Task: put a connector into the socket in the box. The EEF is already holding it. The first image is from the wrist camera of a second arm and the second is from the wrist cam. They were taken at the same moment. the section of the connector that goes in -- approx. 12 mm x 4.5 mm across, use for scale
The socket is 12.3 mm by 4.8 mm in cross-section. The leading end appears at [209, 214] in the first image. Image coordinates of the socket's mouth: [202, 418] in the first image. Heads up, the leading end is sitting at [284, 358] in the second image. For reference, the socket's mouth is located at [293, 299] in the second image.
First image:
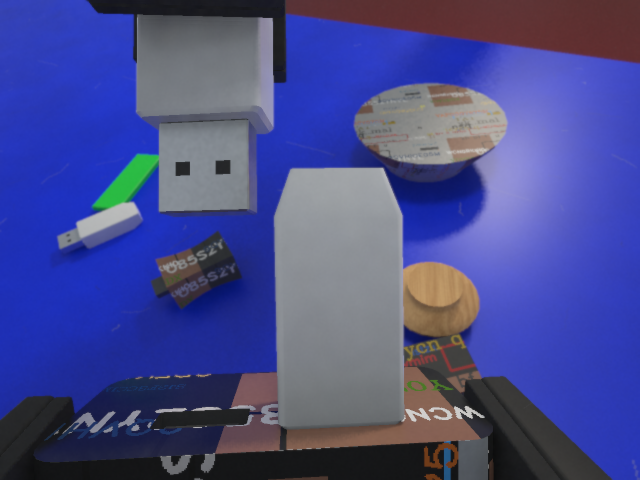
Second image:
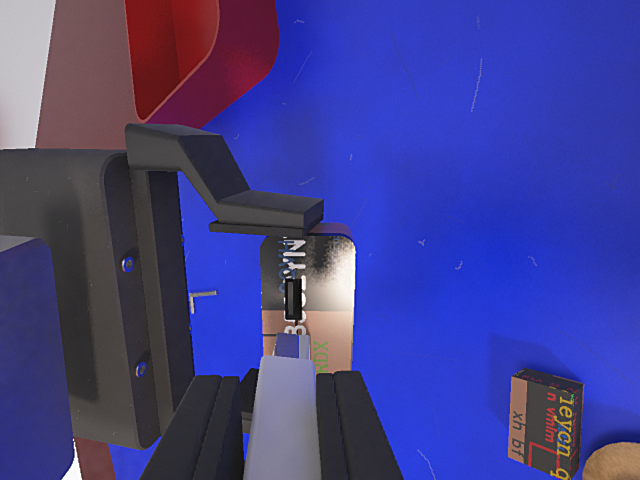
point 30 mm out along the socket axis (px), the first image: [196, 192]
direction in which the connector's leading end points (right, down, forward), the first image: [0.02, 1.00, -0.06]
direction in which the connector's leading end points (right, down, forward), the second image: [-0.06, -0.27, 0.96]
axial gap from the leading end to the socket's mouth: 27 mm

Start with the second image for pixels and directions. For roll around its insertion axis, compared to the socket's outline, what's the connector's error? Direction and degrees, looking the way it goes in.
Clockwise 9°

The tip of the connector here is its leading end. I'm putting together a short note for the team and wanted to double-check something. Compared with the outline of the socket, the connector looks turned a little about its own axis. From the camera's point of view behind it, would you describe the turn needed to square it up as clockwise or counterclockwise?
Counterclockwise

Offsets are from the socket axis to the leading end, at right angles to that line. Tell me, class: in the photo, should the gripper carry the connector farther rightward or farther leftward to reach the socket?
It should carry it farther leftward.

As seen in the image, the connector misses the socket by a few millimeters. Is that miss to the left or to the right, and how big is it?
To the right, 1 mm
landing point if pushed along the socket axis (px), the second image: [295, 304]
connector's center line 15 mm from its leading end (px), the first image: [209, 103]
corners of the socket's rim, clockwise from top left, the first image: [161, 412], [250, 408], [246, 424], [148, 429]
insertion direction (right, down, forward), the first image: [0.02, 1.00, 0.03]
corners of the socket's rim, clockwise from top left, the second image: [284, 278], [302, 278], [302, 320], [285, 320]

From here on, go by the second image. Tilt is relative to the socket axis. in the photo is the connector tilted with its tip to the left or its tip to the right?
left

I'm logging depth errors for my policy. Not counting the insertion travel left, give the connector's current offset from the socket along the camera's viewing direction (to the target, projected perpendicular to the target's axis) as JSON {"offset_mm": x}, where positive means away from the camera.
{"offset_mm": 1}

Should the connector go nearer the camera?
Yes
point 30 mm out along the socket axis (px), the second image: [279, 359]
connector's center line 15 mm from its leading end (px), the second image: [281, 406]
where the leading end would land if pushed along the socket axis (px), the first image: [214, 415]

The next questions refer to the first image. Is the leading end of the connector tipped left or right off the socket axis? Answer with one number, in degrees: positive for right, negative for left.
-1
